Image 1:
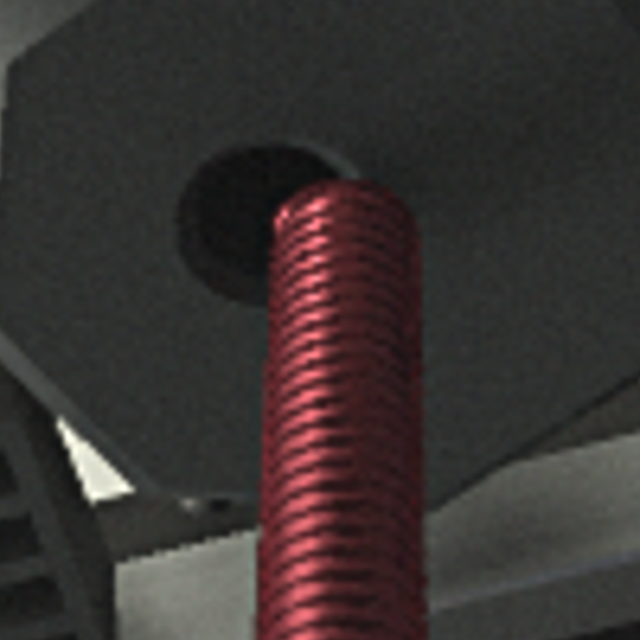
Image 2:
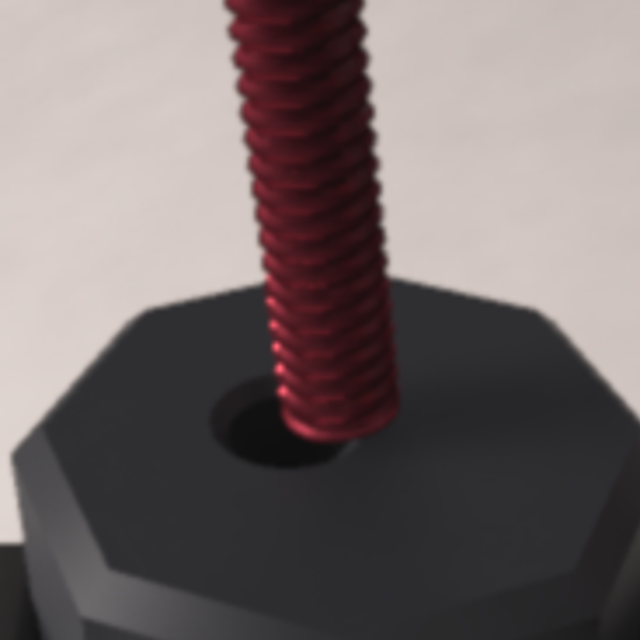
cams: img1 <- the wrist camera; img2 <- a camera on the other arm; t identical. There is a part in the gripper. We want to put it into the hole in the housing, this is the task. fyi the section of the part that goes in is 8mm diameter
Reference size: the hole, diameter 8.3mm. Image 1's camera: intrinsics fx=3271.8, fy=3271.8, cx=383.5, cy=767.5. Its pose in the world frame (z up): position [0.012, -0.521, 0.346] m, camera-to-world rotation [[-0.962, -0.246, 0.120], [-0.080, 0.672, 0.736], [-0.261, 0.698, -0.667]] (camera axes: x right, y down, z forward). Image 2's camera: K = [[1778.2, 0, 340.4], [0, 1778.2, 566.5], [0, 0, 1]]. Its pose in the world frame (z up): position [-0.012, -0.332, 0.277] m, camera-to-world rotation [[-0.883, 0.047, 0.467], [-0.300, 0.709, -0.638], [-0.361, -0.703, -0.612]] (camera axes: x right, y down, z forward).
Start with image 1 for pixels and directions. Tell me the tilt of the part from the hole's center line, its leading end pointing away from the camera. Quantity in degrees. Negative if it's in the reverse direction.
1

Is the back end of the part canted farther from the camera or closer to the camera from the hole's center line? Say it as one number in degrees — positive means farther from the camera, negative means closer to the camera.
-1
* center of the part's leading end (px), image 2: (342, 410)
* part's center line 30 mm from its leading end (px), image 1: (341, 599)
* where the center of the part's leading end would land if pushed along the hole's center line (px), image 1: (344, 222)
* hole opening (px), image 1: (274, 223)
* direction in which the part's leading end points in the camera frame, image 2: [0.10, 0.76, 0.65]
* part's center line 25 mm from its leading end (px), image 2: (300, 49)

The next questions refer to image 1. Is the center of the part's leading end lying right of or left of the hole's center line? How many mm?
right, 3.7 mm
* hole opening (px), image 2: (288, 419)
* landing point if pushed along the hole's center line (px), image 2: (342, 428)

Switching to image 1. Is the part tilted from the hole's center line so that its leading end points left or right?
right

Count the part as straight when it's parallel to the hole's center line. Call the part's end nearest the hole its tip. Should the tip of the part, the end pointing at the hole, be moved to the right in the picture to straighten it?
No
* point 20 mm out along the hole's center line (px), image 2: (282, 148)
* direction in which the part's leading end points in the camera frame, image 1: [0.00, -0.67, 0.74]
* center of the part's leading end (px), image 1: (347, 237)

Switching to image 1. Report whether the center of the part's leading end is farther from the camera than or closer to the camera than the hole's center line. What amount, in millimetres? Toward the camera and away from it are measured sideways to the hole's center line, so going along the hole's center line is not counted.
farther, 0.5 mm

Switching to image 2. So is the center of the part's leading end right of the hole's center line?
yes
